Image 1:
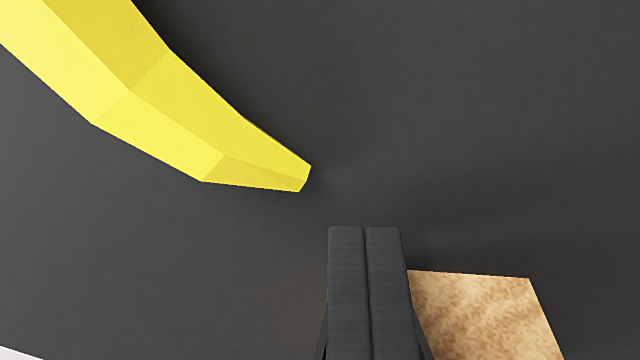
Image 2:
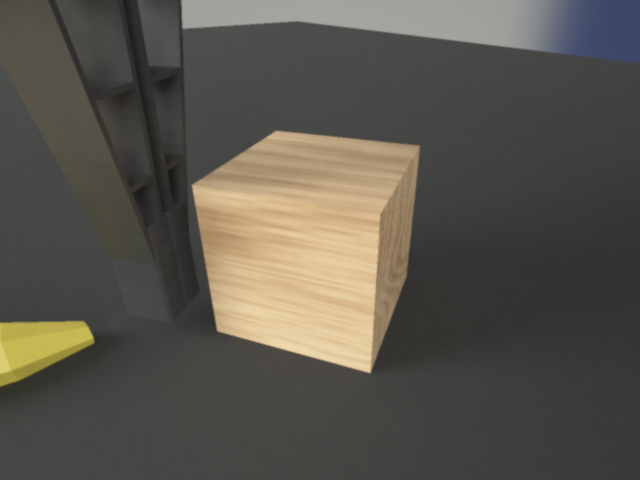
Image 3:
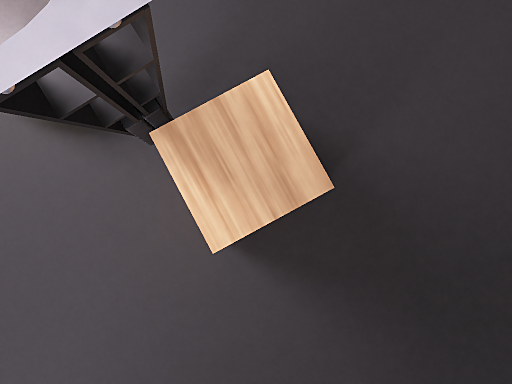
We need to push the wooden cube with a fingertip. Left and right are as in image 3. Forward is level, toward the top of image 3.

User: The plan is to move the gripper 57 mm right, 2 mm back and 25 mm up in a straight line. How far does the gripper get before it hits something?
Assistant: About 24 mm
